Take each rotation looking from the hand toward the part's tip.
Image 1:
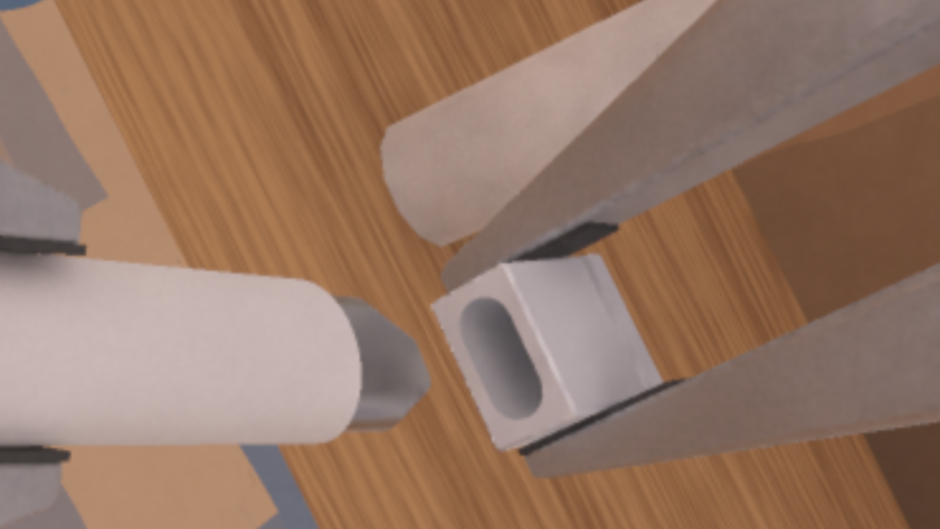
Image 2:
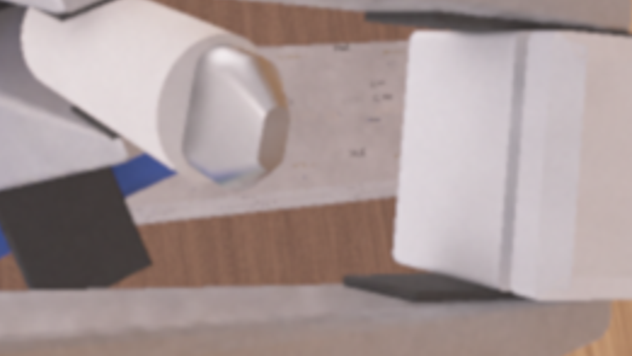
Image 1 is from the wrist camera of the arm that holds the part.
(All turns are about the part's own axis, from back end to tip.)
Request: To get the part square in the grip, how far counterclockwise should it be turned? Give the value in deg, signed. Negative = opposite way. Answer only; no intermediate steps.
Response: -31
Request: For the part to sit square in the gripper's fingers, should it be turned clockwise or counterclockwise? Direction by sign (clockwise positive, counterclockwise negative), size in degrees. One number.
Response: 31
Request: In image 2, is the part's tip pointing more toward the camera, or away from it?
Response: Toward
